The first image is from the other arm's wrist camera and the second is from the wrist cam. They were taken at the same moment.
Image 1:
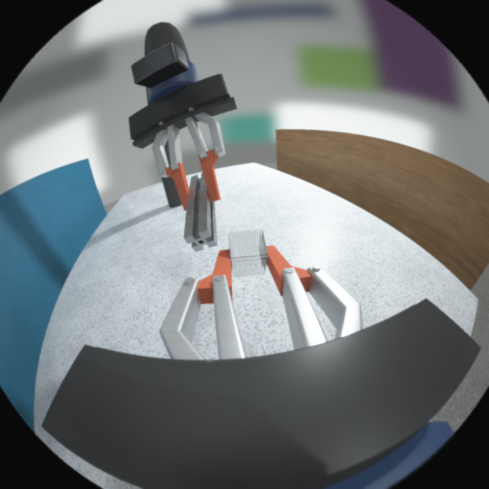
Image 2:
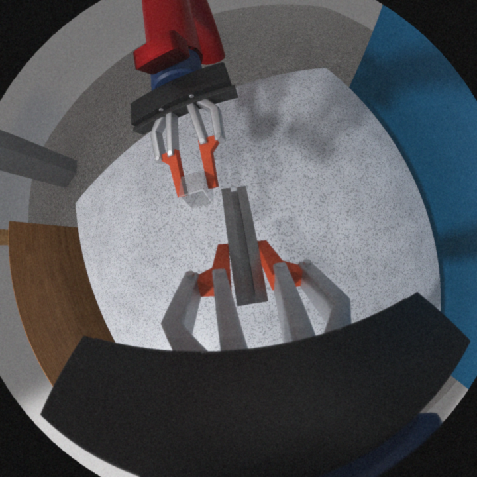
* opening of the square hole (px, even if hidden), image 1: (245, 240)
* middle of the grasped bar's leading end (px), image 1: (201, 242)
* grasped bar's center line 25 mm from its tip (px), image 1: (201, 219)
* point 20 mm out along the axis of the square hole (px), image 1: (242, 221)
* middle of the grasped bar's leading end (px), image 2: (233, 194)
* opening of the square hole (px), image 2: (196, 200)
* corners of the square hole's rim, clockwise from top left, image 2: (180, 197), (202, 190), (211, 203), (191, 208)
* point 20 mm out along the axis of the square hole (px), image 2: (196, 219)
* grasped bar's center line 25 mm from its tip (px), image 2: (237, 220)
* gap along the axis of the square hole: 3.3 mm
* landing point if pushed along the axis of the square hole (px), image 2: (233, 191)
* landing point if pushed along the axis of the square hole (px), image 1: (200, 245)

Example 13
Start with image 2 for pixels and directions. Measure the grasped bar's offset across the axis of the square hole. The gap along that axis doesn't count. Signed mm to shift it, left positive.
32.7 mm

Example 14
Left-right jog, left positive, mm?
32.7 mm

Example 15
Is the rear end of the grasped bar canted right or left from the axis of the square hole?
right

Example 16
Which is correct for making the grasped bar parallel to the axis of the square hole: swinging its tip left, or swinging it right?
right

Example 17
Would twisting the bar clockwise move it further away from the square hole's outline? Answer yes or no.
Yes

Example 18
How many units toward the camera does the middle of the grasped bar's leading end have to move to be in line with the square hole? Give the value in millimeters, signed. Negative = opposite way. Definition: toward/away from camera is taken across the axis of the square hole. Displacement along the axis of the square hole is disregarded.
-10.8

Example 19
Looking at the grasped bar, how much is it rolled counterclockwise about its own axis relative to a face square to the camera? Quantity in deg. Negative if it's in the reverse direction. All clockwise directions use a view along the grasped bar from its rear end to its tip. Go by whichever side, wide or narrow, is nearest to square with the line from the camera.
-4.8

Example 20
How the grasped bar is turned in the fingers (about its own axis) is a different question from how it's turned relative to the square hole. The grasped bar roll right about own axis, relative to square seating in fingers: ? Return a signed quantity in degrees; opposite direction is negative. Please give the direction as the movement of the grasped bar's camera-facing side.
0.0

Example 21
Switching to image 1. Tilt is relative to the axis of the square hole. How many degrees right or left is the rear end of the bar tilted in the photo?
2.6° left.
